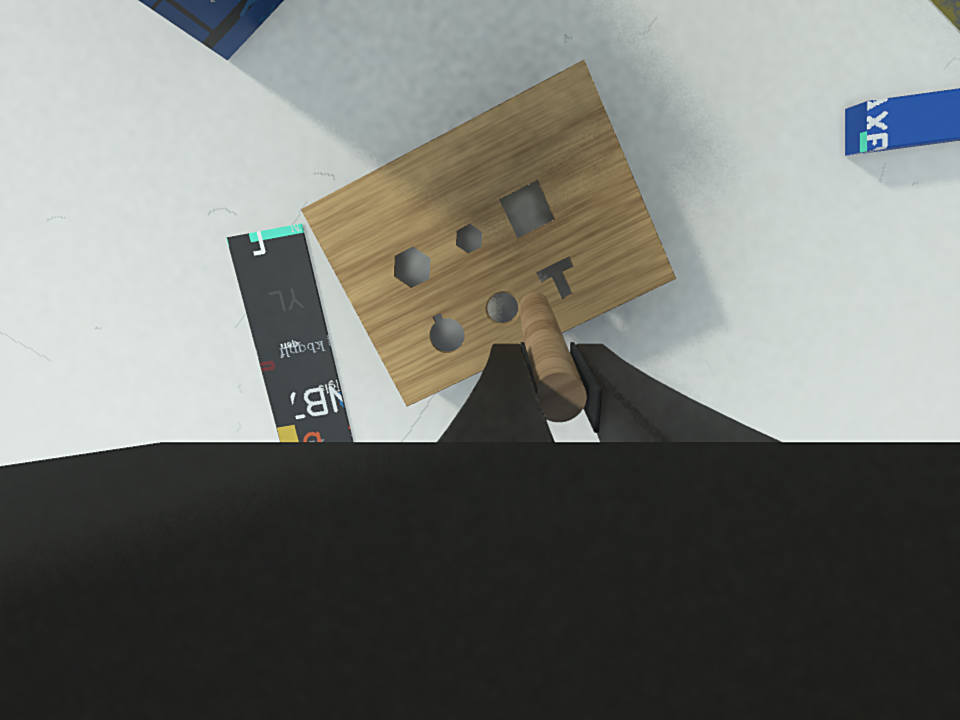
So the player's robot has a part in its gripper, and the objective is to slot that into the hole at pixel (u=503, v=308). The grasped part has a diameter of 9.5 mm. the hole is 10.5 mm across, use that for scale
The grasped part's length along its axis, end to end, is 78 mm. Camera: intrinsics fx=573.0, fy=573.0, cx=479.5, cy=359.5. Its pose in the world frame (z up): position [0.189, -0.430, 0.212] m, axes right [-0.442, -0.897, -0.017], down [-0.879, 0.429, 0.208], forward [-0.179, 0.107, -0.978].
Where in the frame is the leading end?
[534, 307]

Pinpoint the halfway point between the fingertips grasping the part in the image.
[546, 359]

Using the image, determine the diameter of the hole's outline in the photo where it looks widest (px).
31 px

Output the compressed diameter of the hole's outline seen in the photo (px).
31 px

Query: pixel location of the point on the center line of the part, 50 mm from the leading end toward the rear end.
[547, 352]

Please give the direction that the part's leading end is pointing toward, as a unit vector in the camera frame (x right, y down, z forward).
[0.03, -0.29, 0.96]

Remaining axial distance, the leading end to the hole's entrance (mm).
Can't tell exactly from nearly end-on: roughly 10 to 31 mm. A side view would help.

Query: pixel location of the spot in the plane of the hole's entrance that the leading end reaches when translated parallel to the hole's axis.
[530, 301]

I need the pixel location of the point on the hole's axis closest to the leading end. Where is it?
[504, 314]

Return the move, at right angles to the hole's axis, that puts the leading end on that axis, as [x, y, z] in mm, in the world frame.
[2.1, 9.4, 0.0]

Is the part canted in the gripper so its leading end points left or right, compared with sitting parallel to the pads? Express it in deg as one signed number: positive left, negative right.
-2

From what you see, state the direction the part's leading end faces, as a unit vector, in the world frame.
[0.07, -0.05, -1.00]

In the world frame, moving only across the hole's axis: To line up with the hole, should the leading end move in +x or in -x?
+x

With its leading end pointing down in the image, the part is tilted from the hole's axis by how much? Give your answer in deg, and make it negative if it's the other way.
-5

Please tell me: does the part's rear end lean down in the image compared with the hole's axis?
Yes

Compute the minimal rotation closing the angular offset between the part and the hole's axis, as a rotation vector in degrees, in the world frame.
[3, 4, 0]

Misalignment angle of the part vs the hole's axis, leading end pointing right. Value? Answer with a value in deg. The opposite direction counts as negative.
1

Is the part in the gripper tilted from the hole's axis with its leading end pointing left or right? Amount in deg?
Right, 1 degree
